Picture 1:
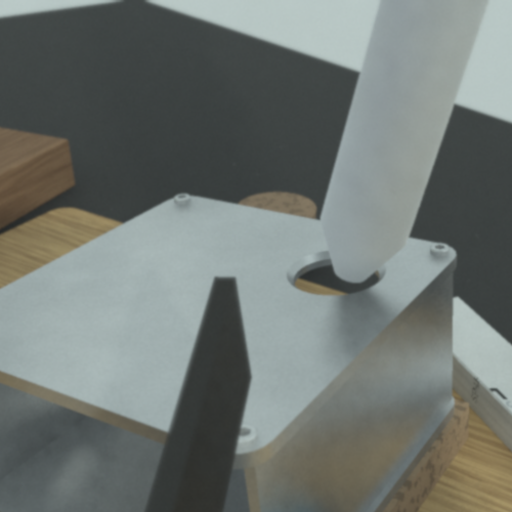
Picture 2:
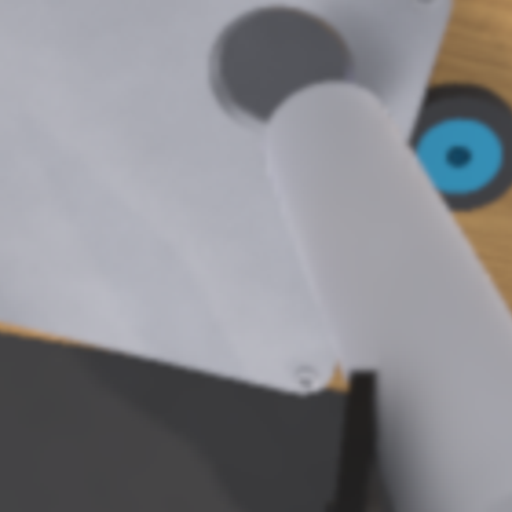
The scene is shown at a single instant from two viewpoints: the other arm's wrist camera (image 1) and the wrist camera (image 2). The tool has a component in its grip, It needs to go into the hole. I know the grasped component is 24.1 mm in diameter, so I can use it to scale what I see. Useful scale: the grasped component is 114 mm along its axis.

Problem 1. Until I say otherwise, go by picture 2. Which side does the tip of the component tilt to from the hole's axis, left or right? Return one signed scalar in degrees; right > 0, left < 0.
-17
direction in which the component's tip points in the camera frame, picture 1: [-0.26, 0.82, 0.51]
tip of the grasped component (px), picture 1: [350, 273]
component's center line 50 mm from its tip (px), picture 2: [379, 248]
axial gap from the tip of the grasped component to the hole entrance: 3.0 mm
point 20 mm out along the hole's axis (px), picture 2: [266, 122]

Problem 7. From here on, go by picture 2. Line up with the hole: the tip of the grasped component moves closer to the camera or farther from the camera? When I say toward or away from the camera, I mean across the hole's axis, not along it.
closer

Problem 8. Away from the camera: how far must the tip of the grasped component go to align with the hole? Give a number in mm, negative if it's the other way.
-4.1
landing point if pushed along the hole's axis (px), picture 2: [312, 102]
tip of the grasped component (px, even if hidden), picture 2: [311, 108]
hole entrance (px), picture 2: [281, 74]

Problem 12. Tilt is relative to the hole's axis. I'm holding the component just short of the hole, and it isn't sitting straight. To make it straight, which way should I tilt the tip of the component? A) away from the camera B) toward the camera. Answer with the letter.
B

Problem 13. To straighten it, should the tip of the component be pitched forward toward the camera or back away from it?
The tip should be pitched forward toward the camera.
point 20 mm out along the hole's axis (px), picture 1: [332, 206]
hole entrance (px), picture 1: [336, 271]
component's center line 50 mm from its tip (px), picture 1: [401, 105]
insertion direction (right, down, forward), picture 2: [0.06, -0.65, 0.76]
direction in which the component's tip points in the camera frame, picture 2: [-0.25, -0.62, 0.75]
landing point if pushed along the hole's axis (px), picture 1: [350, 282]

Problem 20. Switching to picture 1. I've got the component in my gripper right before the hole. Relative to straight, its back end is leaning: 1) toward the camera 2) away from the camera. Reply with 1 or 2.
1

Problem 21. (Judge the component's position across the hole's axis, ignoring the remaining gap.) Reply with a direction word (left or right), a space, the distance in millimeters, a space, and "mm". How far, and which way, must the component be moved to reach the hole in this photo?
left 3.9 mm

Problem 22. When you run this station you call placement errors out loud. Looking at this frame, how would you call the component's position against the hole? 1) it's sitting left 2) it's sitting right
2

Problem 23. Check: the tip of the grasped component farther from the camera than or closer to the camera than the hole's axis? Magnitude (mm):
closer, 7.4 mm
